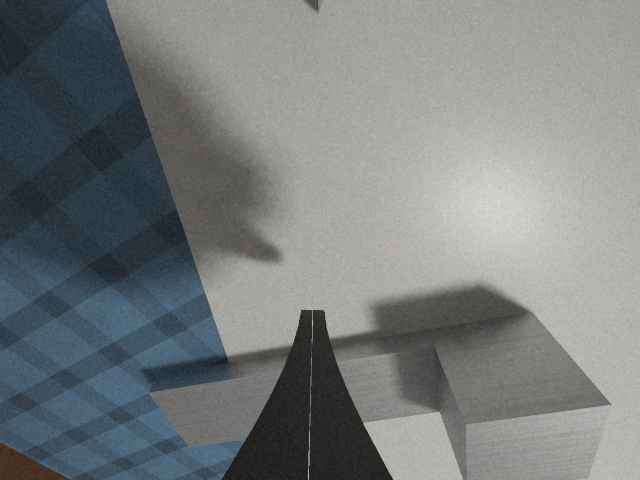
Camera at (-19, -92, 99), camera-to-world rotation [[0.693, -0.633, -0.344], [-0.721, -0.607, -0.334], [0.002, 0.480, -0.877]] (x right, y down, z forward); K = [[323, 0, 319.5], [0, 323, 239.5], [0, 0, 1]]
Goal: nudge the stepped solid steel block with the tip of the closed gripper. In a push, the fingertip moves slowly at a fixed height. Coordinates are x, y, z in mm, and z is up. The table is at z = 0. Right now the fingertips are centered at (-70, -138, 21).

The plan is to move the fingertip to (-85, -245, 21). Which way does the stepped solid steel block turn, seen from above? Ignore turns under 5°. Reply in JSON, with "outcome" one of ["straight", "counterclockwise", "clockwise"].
{"outcome": "straight"}
